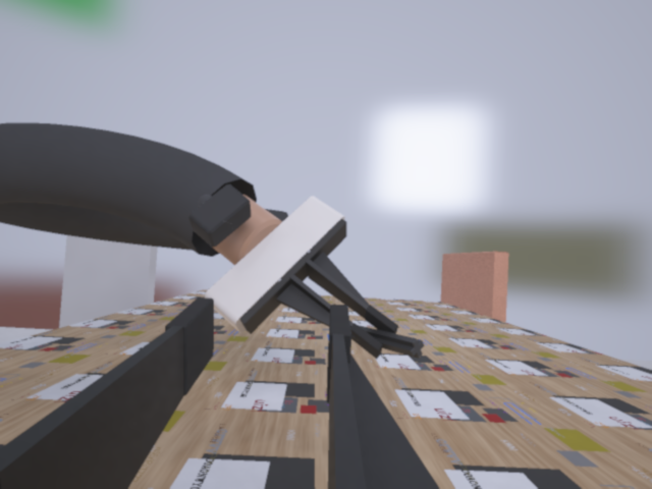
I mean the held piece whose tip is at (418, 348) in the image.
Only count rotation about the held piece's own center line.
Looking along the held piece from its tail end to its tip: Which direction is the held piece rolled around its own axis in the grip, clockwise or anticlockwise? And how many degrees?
15 degrees anticlockwise
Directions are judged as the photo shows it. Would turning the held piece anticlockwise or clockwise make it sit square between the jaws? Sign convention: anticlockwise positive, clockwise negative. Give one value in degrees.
+15
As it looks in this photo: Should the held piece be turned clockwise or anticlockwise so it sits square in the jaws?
Anticlockwise
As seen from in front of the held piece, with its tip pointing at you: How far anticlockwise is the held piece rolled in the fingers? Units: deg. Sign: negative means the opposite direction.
-15
